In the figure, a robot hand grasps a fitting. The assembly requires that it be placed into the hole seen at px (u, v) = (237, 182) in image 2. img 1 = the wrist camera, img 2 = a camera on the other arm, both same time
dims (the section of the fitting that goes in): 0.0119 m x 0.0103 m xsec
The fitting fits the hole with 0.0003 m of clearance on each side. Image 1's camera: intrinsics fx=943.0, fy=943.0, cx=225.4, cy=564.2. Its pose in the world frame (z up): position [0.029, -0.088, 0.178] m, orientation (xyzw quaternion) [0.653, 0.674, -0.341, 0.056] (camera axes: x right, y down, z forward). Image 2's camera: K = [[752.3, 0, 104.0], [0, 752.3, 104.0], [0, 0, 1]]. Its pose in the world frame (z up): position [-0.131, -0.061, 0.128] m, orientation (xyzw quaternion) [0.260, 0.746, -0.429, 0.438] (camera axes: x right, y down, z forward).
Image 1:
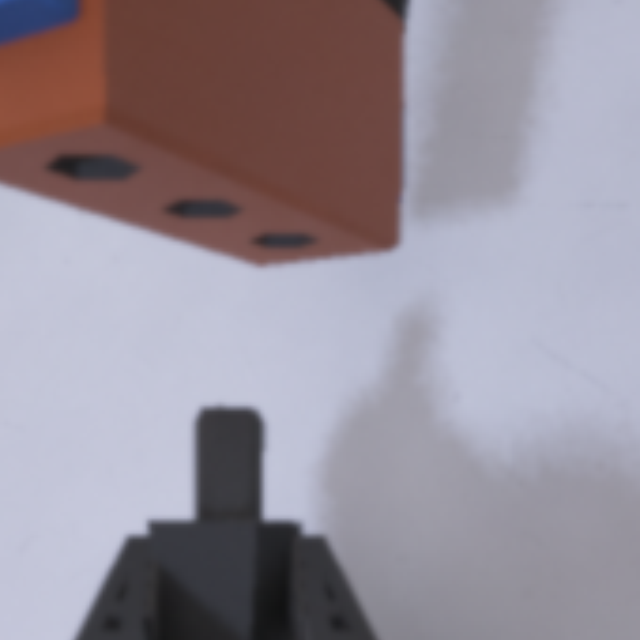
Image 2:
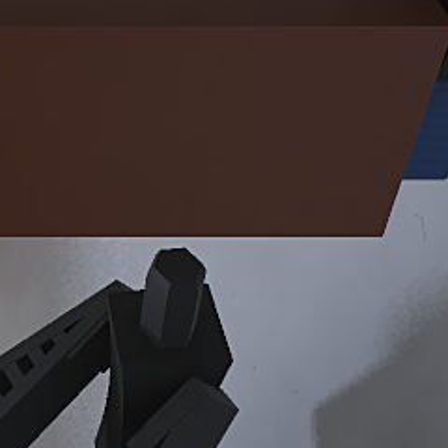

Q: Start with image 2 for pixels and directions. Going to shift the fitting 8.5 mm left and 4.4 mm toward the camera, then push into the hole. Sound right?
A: Not yet. That move goes the wrong way. Tilt the fitting's rear end 3 deg right, pivoting on its tip. Turn it 9 deg counterclockwise, as seen from its rear end. Move the fitting 8.5 mm right and 4.4 mm toward the camera. Then guide it straight in.
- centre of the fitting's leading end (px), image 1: (229, 408)
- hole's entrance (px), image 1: (284, 240)
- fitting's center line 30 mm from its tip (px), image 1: (227, 587)
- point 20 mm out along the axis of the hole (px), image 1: (283, 363)
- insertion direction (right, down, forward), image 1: [0.00, -0.99, -0.12]
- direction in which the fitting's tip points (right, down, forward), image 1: [0.01, -1.00, -0.07]
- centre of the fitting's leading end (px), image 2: (178, 265)
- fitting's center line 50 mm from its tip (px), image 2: (153, 409)
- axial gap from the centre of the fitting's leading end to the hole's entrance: 27.6 mm
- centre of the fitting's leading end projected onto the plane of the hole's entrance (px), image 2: (188, 157)
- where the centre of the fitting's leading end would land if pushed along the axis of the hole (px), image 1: (230, 236)
